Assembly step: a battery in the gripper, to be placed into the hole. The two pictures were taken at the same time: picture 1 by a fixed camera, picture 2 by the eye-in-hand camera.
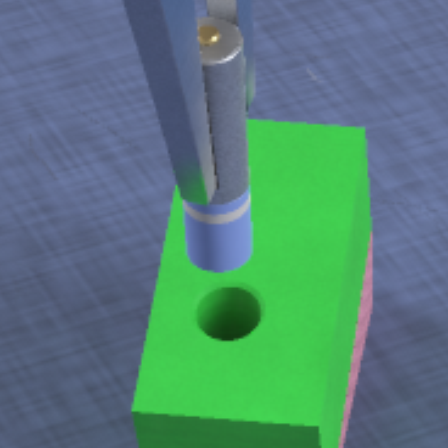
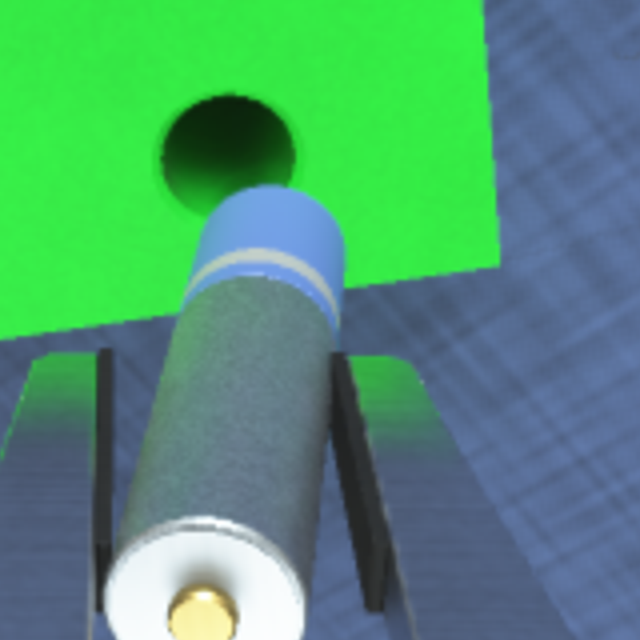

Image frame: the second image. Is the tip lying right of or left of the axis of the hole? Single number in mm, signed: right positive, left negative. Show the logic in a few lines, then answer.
Tip at [272, 252], hole at [228, 162]
Gap along the axis ≈ 19.7 mm
Pushed straight in, it lands at [254, 152]
Its miss has a component of 27.1 px right
Scale that way ≈ 12.48 px/mm
Offset = 27.1 / 12.48 = 2.2 mm
=> 2.2
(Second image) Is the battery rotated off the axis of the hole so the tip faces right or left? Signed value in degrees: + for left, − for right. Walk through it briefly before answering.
Tip at [272, 252]
30 mm back along its center line: [231, 468]
If it were straight, that would be at [310, 469]
The difference has a component of 78.5 px left
At about 17.65 px/mm, that's 78.5 / 17.65 = 4.4 mm
Its tail end leans asin(4.4 / 30) = 8° that way, so its tip points right
=> -8
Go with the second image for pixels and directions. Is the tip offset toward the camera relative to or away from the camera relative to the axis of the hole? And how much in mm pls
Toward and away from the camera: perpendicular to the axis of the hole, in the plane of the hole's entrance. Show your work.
The second image: tip at [272, 252], hole at [228, 162]
The first image: tip at [219, 250], hole at [228, 311]
Let g be the gap along the axis, d the offset away from the second image's camera, and s the offset to the right in the second image
s ≈ 2.2 mm
In the second image it looks 6.7 mm out along the axis: 0.37 g + 0.93 d - 0.02 s = 6.7
In the first image it looks 9.7 mm out along the axis: 0.58 g + 0.19 d - 0.79 s = 9.7
Solving: g = 19.9 mm, d = -0.7 mm
=> Toward, 0.7 mm
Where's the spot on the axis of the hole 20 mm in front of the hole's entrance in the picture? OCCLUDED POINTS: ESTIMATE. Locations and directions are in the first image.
[218, 238]
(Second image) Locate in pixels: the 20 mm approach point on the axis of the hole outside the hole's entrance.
[243, 265]
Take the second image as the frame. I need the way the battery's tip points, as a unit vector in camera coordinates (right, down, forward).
[0.14, -0.49, 0.86]
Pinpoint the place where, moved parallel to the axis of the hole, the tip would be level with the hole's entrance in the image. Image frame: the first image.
[229, 322]
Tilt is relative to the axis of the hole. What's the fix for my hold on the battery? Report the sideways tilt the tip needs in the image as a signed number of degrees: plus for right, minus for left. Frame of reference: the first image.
3°
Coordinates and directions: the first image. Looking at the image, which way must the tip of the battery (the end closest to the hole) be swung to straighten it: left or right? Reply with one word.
right
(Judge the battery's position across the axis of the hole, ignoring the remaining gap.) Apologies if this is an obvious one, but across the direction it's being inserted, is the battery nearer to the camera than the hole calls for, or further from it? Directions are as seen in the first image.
nearer
